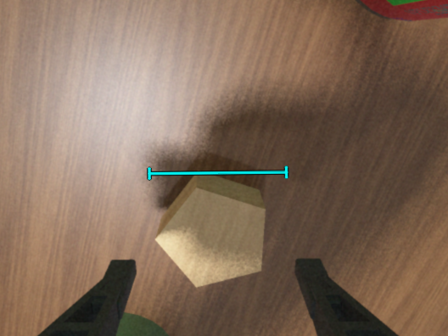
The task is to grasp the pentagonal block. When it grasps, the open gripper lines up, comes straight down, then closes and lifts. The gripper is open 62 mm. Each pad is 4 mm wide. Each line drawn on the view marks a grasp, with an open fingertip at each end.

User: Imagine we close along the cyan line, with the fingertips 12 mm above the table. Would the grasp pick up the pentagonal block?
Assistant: No
